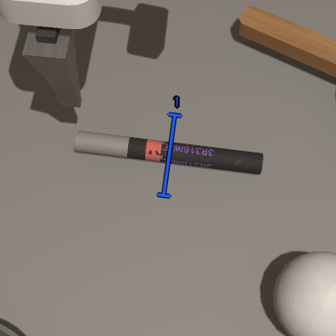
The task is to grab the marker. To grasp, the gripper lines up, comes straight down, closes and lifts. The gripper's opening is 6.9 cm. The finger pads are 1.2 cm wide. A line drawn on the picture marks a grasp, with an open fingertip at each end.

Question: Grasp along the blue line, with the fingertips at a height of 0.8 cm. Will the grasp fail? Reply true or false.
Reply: false
